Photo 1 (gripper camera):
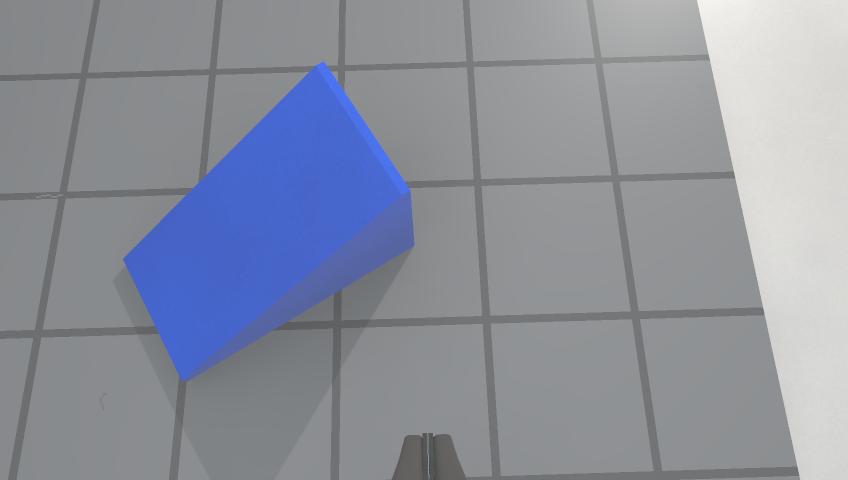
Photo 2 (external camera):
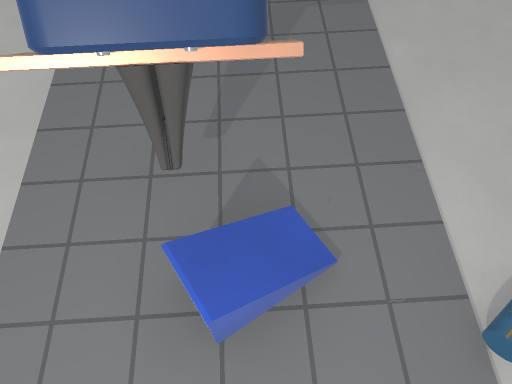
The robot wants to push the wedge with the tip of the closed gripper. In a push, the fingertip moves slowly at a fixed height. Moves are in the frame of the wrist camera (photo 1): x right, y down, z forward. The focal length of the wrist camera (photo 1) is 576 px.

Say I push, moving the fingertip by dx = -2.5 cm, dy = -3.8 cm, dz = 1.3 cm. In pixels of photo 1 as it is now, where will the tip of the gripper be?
(314, 254)

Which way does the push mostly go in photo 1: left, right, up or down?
up

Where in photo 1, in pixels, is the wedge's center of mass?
(292, 219)

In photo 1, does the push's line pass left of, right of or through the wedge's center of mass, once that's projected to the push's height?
Through it

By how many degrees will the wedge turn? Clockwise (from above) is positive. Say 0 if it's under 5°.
0

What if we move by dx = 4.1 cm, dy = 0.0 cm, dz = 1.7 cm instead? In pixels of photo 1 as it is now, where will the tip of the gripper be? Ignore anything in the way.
(605, 422)
